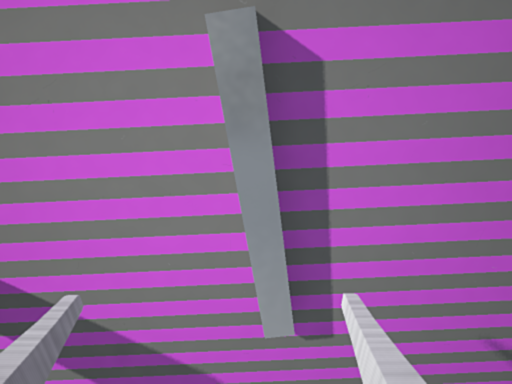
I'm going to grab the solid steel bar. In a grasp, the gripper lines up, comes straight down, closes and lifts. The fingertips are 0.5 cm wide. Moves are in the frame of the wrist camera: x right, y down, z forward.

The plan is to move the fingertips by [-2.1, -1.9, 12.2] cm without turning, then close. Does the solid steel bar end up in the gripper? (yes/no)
no
